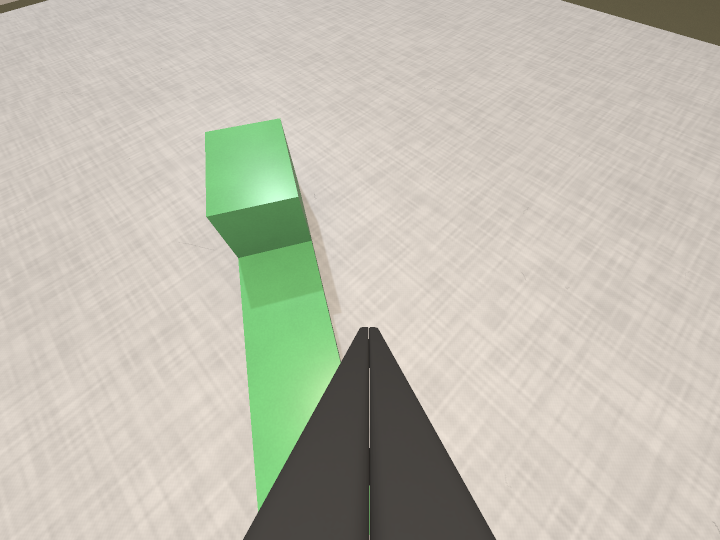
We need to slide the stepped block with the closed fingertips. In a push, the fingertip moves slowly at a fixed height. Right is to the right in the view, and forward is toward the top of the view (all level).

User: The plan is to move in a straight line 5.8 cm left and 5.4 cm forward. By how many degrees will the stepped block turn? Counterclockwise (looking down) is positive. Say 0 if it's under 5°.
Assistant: 0

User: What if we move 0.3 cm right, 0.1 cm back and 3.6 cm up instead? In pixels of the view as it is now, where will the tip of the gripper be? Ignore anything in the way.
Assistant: (380, 299)

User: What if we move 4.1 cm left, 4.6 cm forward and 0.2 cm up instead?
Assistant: (281, 235)

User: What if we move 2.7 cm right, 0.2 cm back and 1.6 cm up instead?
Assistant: (449, 323)

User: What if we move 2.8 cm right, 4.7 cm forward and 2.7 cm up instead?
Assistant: (440, 192)

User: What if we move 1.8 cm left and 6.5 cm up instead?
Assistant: (281, 236)

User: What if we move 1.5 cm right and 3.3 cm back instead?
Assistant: (413, 425)
